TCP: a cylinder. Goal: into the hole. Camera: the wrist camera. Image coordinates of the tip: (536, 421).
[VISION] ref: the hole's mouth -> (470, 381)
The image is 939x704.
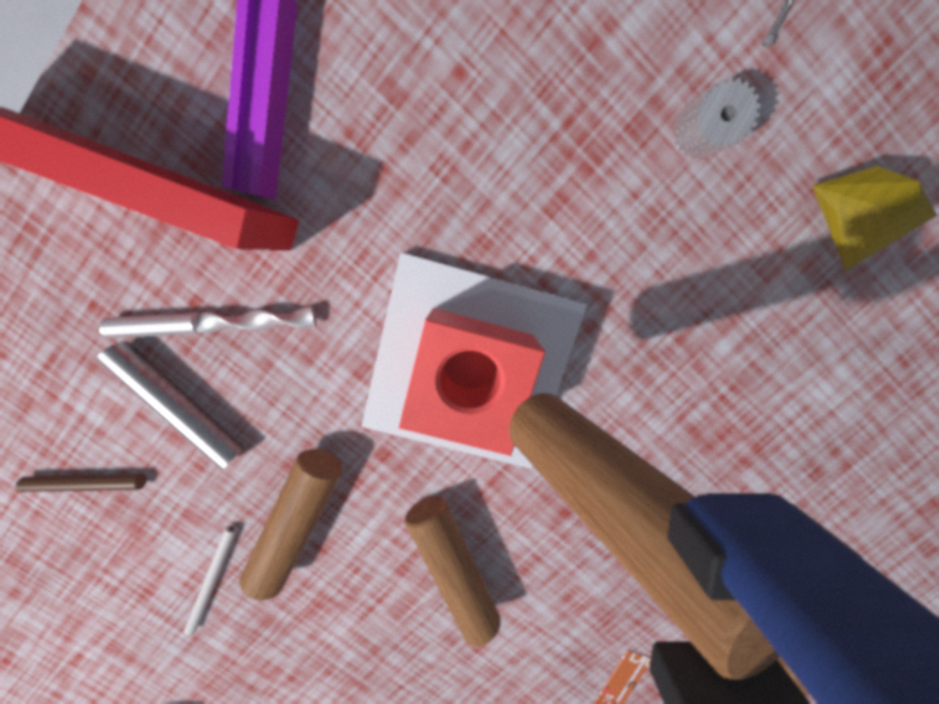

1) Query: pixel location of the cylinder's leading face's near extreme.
(533, 396)
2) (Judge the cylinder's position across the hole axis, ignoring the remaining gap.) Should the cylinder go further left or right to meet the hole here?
left
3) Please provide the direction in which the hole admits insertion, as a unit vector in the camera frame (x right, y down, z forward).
[0.00, -0.24, 0.97]
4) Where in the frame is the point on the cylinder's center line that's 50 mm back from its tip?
(626, 502)
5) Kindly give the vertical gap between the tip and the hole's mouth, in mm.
20.8 mm
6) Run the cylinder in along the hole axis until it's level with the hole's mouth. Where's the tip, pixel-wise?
(529, 402)
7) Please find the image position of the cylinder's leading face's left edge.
(511, 432)
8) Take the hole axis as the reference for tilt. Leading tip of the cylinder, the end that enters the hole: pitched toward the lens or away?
Toward the lens
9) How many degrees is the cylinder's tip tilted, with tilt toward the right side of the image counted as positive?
-19°
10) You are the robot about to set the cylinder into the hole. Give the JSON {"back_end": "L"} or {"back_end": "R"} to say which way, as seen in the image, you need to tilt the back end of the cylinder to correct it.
{"back_end": "L"}
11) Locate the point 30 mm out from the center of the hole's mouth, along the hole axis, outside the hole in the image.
(470, 406)
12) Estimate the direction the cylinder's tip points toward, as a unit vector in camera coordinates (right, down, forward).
[-0.36, -0.30, 0.88]
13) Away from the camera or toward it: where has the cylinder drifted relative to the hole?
Away from it
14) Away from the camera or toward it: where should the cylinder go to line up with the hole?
Toward it
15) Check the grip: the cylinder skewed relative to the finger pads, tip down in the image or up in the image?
up
